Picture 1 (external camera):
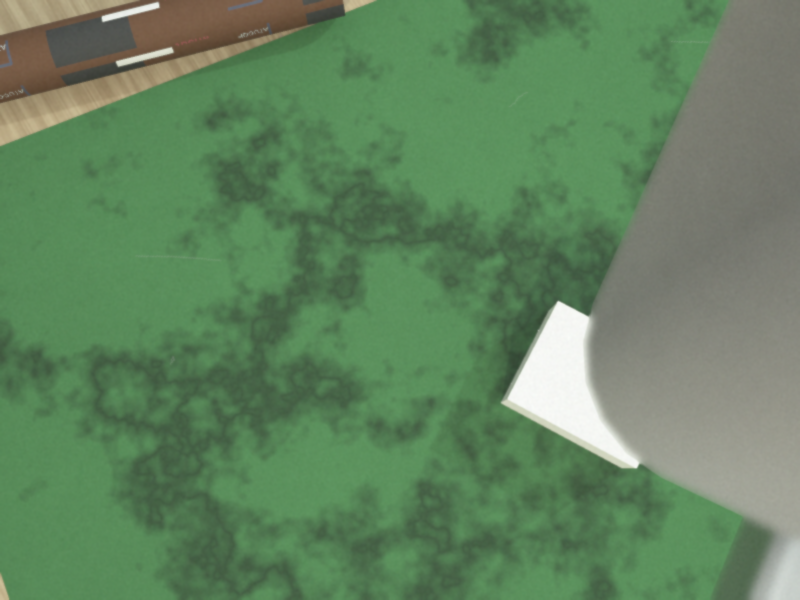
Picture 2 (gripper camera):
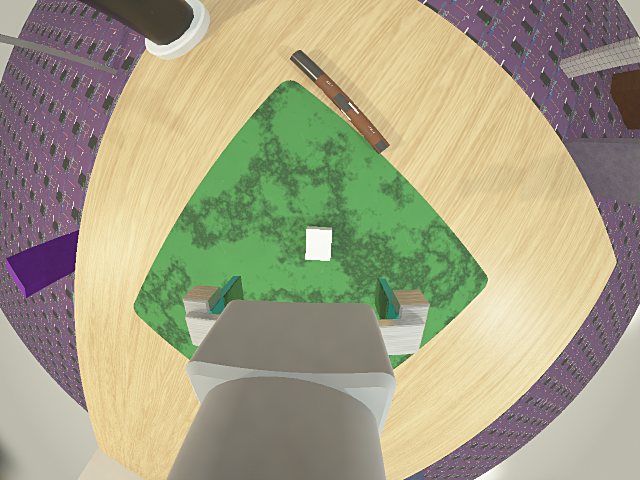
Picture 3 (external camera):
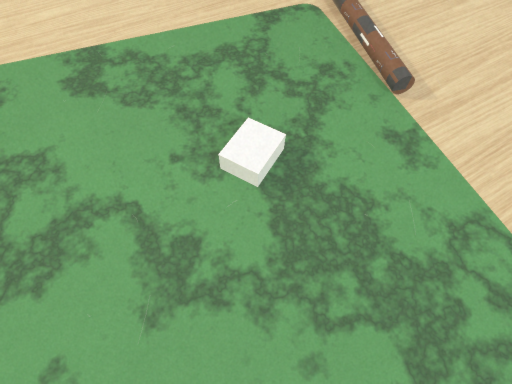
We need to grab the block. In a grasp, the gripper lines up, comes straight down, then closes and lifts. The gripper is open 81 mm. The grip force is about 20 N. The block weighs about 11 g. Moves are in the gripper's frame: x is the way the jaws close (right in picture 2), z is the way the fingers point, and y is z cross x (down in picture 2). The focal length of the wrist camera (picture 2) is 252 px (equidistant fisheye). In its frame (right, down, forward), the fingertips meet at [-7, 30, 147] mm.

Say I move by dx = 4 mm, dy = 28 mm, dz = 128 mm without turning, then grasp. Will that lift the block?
Yes

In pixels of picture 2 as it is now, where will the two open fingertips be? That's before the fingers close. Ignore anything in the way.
[283, 260] and [356, 261]

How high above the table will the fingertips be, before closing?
7 mm

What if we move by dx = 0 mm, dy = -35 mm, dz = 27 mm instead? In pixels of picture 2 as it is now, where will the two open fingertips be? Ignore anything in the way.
[250, 222] and [371, 223]

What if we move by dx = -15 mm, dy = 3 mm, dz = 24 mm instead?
[233, 276] and [347, 278]

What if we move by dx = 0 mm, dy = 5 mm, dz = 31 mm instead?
[255, 276] and [367, 277]

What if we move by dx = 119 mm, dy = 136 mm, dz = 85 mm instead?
[383, 360] and [445, 354]

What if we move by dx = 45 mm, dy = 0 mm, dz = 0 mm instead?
[314, 291] and [442, 288]

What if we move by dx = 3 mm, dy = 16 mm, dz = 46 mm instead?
[265, 281] and [367, 283]

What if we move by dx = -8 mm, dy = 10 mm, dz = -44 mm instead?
[204, 344] and [372, 353]

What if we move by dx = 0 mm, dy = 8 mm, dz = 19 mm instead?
[251, 286] and [369, 288]
